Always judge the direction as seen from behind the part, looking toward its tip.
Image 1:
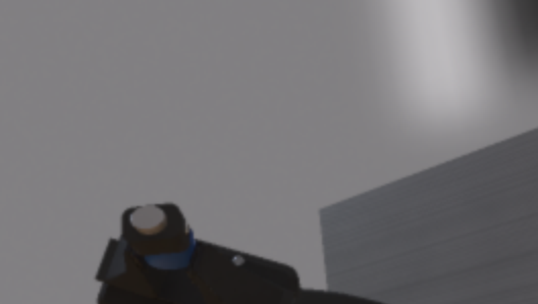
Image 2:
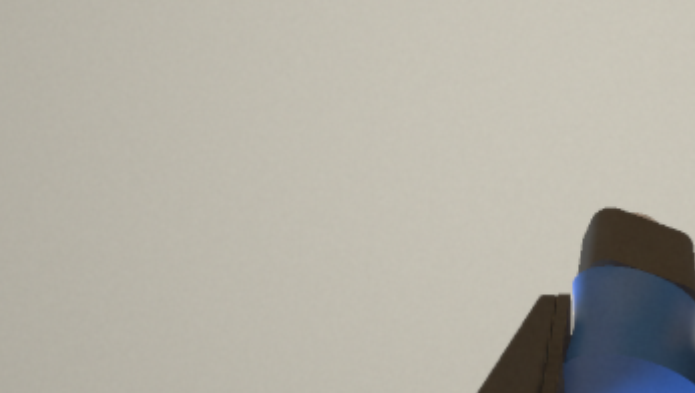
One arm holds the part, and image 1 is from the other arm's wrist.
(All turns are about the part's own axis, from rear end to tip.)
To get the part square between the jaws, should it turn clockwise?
No
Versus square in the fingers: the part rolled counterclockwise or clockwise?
Clockwise
